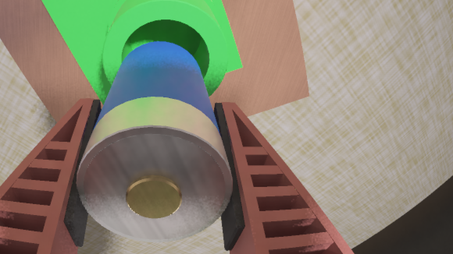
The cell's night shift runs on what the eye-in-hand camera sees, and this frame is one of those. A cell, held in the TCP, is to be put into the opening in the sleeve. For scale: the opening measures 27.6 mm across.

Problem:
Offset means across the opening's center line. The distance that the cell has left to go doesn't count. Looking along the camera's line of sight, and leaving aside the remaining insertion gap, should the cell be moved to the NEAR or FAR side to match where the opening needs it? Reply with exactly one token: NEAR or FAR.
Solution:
NEAR
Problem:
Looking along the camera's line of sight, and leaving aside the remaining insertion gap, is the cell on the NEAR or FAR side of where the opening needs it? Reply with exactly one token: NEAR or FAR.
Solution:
FAR
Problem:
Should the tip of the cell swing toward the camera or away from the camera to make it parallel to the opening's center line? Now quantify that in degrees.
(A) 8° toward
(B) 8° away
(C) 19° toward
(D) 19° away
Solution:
A
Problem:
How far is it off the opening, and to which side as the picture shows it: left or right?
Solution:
1.8 mm to the left
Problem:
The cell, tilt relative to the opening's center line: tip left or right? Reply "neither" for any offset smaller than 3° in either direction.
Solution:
neither
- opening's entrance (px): (165, 61)
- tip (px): (159, 82)
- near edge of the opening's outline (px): (165, 19)
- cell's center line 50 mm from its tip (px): (154, 195)
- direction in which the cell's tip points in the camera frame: [0.02, -0.46, 0.89]
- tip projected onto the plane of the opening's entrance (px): (159, 75)
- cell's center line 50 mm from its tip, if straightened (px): (156, 221)
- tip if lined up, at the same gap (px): (165, 67)
